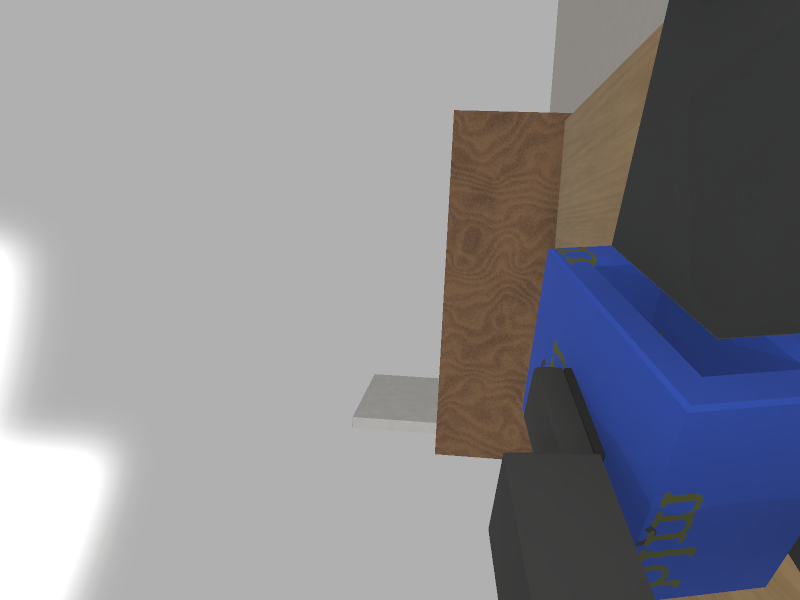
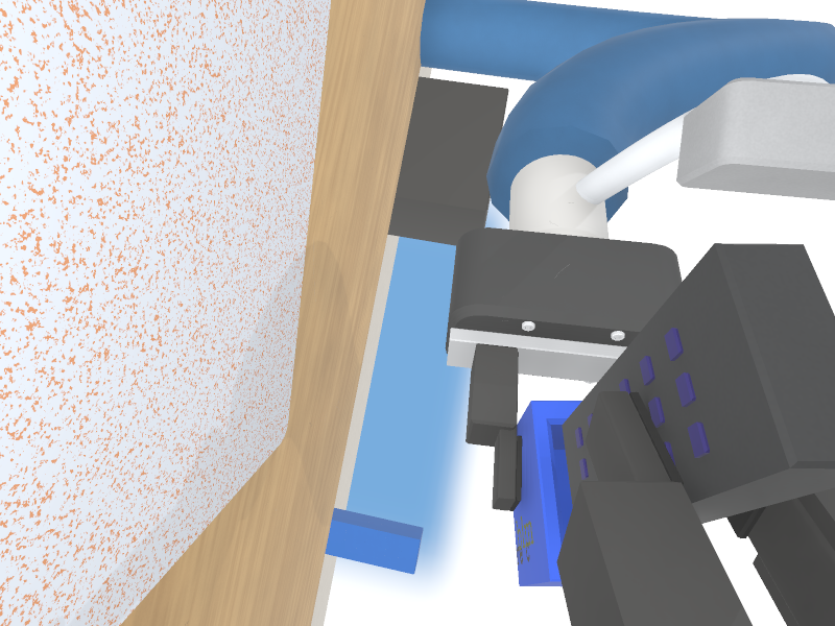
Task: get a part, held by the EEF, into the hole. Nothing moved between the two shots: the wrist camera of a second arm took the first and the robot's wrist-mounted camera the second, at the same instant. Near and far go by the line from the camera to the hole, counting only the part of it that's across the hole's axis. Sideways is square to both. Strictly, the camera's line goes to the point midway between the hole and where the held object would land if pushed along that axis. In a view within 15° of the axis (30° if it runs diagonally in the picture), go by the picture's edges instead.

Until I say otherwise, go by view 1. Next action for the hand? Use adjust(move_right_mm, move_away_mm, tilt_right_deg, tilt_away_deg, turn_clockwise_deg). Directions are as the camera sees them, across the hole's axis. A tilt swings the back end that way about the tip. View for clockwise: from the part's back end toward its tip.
adjust(0.0, 0.0, 0, 0, 0)
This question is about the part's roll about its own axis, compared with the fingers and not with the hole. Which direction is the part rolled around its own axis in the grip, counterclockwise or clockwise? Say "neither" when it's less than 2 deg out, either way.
neither
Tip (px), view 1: (691, 285)
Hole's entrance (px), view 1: (685, 302)
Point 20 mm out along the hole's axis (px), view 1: (720, 198)
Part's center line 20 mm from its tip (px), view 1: (727, 178)
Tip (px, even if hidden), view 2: (591, 482)
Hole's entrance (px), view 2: (588, 484)
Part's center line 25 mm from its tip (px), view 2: (620, 462)
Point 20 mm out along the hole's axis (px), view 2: (610, 469)
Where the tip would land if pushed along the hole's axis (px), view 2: (588, 484)
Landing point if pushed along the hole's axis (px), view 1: (685, 302)
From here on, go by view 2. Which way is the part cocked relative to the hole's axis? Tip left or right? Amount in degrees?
0 deg
